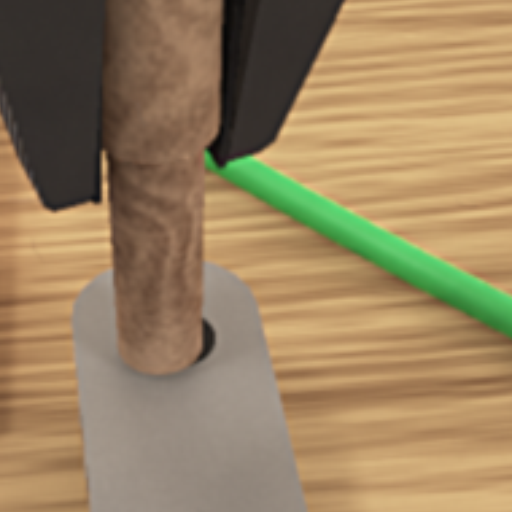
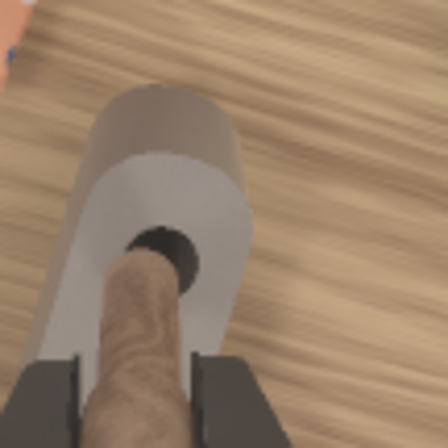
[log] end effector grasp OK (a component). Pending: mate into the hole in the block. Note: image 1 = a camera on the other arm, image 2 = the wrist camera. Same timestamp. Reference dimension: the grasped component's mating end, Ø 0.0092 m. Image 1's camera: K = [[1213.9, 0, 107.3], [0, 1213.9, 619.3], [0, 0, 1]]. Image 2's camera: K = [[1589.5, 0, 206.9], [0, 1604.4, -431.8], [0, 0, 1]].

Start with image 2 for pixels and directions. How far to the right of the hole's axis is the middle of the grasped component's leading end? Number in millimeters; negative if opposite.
-2.5

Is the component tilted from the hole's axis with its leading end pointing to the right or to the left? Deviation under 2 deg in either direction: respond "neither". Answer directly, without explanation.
neither

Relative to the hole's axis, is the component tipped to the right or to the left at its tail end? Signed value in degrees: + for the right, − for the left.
-1

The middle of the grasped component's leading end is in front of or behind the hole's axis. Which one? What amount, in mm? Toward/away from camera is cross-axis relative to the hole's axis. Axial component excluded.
1.8 mm behind
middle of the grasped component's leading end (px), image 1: (159, 344)
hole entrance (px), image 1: (173, 338)
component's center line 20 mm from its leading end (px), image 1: (155, 188)
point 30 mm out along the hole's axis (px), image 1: (174, 88)
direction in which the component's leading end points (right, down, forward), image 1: [0.05, 0.56, 0.83]
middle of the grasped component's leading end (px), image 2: (140, 286)
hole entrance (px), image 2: (160, 264)
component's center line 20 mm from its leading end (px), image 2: (138, 382)
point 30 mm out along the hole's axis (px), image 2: (165, 410)
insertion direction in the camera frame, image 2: [-0.05, -0.07, 1.00]
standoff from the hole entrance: 1.6 mm
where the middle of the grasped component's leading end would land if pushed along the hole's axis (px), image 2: (140, 279)
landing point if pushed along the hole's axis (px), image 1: (159, 355)
